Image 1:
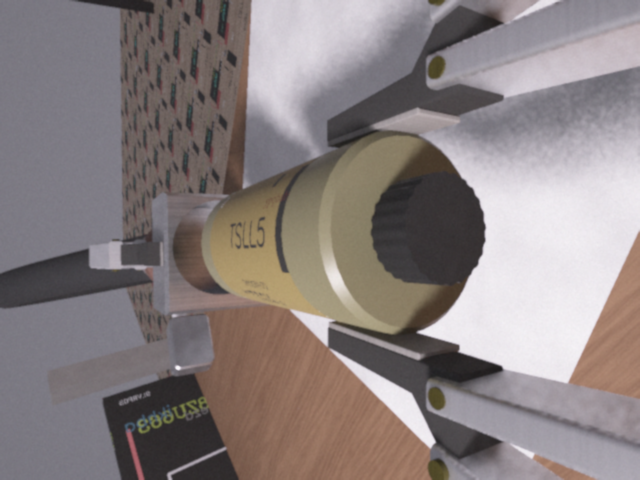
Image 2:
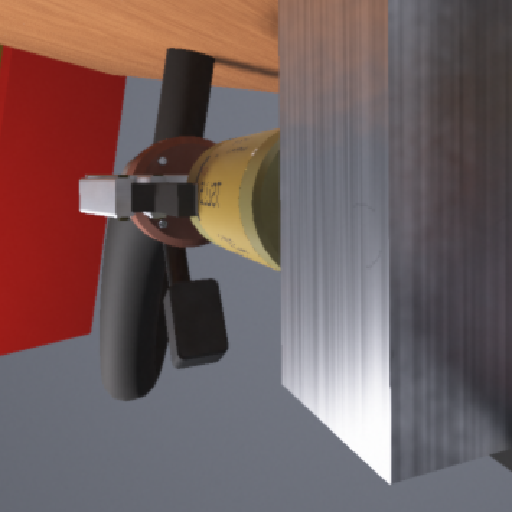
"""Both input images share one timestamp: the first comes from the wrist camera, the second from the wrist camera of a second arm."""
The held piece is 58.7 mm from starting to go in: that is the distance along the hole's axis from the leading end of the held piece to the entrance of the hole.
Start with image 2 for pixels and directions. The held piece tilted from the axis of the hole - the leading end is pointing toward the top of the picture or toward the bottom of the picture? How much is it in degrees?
0°
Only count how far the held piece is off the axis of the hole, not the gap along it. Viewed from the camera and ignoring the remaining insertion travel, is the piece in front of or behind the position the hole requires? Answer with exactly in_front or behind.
behind
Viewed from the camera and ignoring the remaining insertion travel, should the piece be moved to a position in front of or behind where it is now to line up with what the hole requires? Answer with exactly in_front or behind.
in_front
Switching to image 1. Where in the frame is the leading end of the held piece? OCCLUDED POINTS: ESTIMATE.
[255, 243]
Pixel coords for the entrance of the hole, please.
[221, 247]
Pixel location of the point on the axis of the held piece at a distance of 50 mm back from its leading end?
[303, 239]
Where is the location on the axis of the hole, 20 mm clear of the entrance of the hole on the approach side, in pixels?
[232, 246]
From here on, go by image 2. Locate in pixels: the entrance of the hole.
[440, 207]
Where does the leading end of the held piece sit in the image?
[336, 202]
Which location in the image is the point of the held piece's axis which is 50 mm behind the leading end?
[284, 197]
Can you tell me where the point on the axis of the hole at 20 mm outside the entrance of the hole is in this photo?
[396, 203]
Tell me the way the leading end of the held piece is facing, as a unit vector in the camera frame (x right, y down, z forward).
[0.49, 0.02, -0.87]
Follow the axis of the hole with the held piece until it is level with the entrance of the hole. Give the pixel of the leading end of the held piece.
[442, 211]
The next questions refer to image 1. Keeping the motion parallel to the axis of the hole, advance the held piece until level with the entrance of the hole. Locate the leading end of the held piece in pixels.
[220, 246]
